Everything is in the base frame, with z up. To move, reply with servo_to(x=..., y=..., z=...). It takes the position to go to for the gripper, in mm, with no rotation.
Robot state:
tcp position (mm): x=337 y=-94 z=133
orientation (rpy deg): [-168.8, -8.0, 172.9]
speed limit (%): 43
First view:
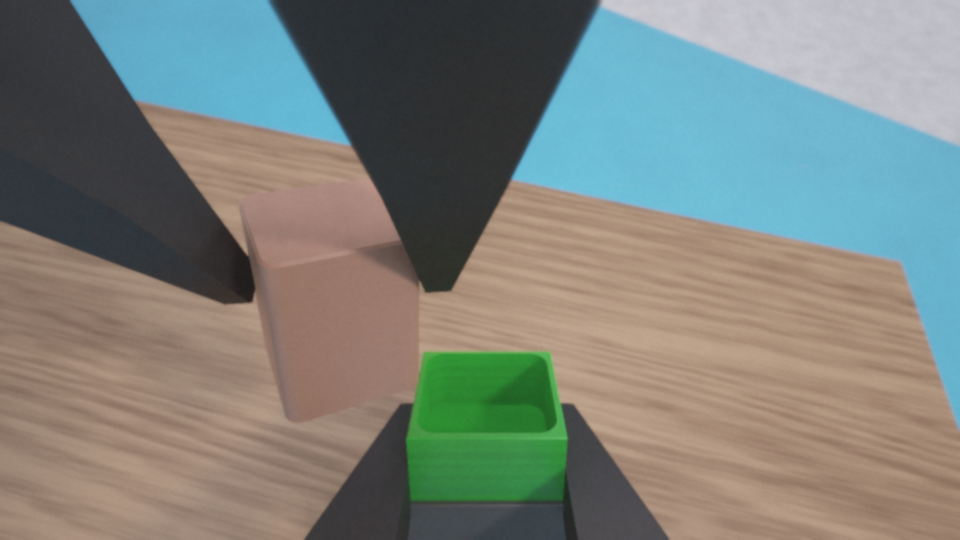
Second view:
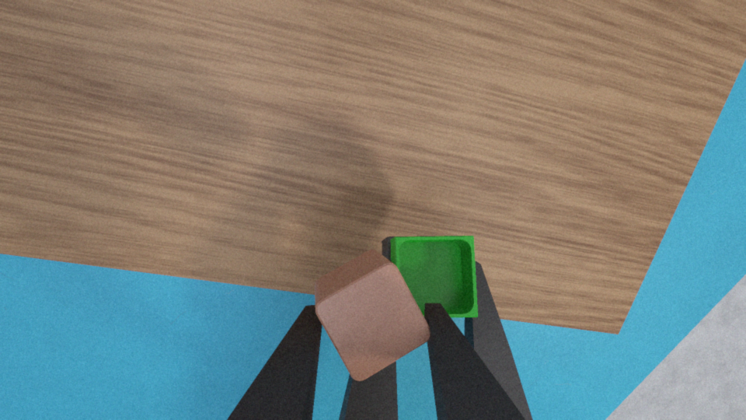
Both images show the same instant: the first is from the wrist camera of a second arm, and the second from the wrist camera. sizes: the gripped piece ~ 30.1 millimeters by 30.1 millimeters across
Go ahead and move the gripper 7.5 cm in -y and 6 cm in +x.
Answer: servo_to(x=397, y=-169, z=133)
